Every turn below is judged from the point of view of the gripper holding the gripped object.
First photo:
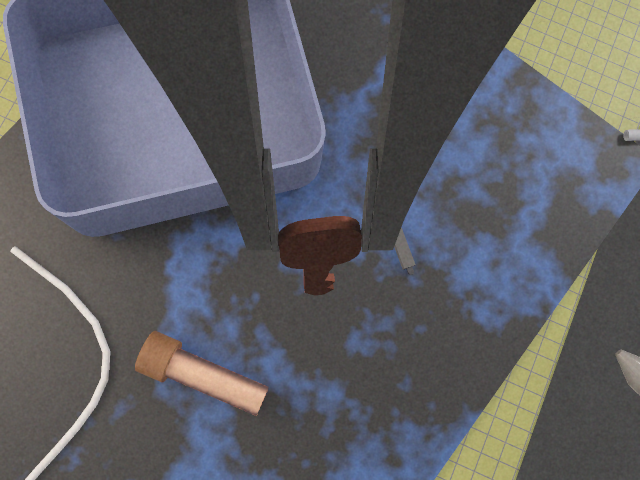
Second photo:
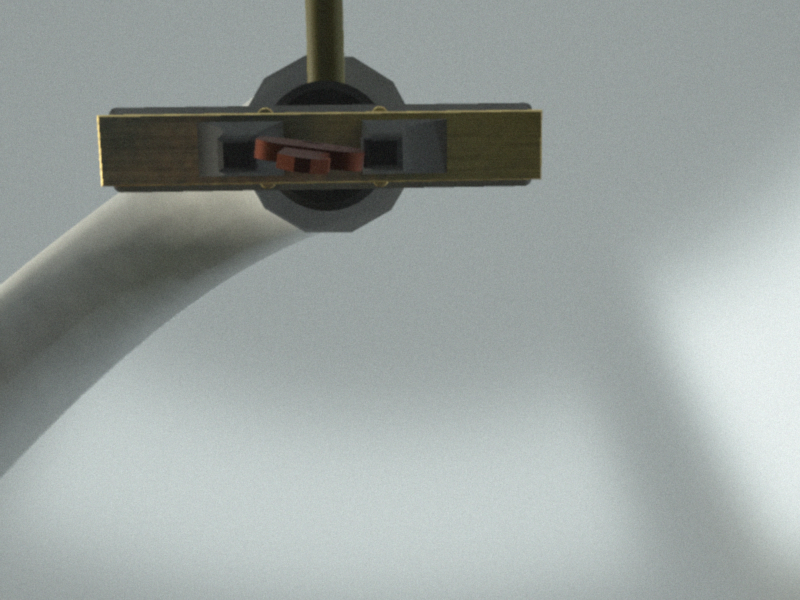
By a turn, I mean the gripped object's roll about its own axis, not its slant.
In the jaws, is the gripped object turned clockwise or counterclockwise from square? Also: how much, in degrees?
Counterclockwise, 8°

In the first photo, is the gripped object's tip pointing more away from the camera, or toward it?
Away
